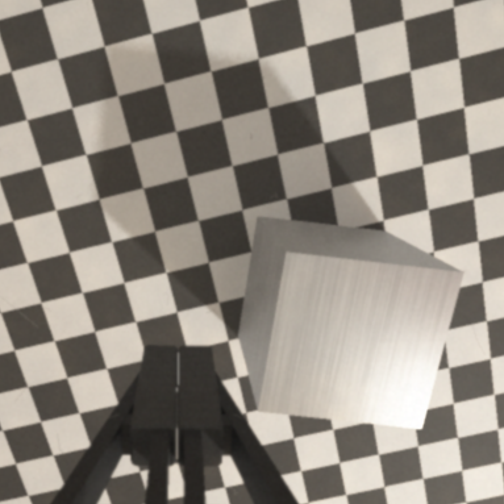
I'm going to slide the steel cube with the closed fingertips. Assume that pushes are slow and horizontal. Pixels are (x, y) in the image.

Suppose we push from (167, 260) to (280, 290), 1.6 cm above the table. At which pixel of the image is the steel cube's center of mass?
(329, 310)

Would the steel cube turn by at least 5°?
No
